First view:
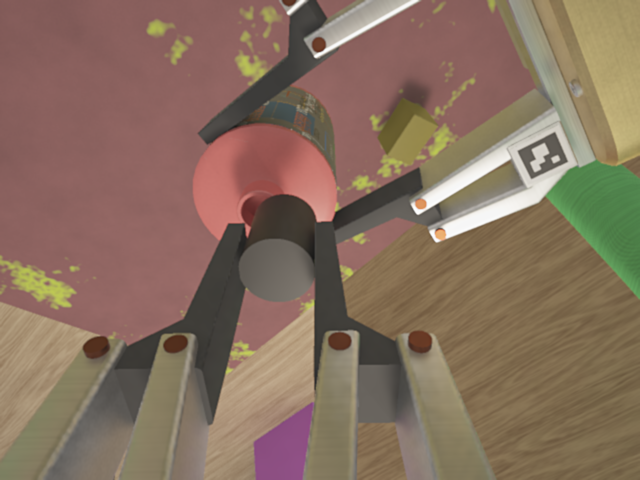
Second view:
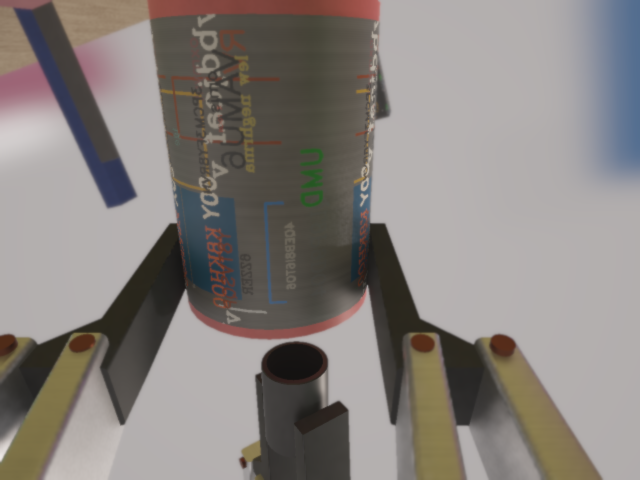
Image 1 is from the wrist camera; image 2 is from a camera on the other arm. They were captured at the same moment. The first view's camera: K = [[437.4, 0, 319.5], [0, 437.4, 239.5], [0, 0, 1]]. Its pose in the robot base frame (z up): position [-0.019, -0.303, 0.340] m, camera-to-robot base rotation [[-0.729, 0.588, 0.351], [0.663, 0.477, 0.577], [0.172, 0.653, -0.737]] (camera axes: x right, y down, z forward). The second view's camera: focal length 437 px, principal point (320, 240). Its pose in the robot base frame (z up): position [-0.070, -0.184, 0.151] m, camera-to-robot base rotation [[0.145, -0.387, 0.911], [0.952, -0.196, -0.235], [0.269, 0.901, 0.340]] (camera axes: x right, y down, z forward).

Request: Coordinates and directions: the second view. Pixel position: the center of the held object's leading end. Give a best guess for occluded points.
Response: (294, 360)
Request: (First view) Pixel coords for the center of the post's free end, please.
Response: (260, 213)
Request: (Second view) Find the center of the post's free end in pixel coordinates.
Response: (280, 323)
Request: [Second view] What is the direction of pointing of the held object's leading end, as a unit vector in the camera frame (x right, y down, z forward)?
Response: [0.00, -0.92, -0.39]
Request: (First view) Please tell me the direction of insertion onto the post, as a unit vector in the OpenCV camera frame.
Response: [0.01, -0.50, 0.87]
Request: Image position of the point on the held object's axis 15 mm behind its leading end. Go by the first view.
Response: (281, 245)
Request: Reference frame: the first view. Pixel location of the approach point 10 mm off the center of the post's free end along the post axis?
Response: (256, 226)
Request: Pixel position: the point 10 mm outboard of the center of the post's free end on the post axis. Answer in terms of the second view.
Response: (281, 349)
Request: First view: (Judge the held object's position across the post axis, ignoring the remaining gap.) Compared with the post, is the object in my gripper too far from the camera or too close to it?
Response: It's too close to the camera.
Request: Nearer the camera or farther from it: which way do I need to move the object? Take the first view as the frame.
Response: Farther from it.
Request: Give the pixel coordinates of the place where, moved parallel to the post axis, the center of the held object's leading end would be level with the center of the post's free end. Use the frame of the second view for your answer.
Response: (294, 338)
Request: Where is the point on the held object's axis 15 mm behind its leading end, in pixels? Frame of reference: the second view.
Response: (295, 398)
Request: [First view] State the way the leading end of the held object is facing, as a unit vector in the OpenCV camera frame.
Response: [0.01, -0.50, 0.87]
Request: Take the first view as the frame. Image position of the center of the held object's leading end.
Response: (285, 222)
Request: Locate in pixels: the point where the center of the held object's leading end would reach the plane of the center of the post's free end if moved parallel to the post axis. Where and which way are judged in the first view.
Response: (287, 211)
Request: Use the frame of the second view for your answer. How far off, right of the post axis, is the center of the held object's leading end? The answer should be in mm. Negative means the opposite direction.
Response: 4.1
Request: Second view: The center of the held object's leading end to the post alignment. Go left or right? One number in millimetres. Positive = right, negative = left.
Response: -4.1
